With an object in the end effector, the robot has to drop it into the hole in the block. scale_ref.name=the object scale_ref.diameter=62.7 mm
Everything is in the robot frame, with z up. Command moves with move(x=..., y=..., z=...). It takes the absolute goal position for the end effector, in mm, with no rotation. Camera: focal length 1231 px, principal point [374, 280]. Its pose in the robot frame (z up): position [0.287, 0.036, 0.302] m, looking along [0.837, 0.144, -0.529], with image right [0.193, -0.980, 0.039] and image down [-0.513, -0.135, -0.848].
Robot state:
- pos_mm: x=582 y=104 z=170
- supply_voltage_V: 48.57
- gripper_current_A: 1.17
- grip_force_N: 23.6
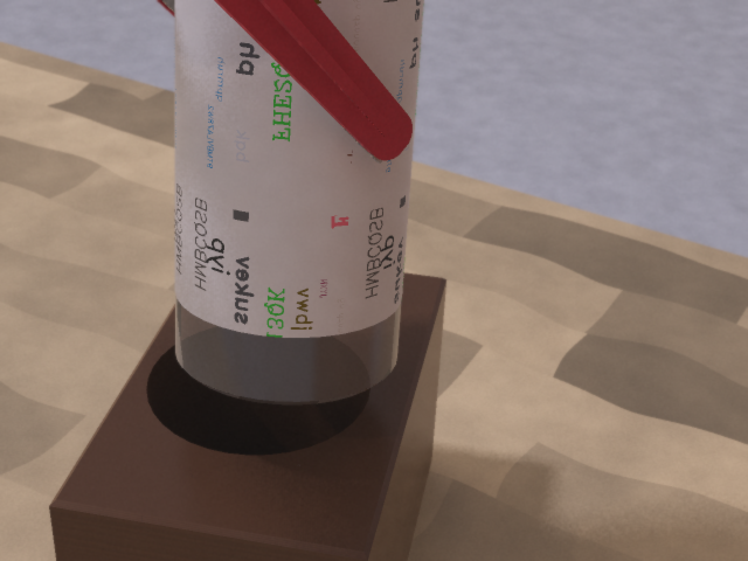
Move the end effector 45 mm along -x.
move(x=537, y=104, z=170)
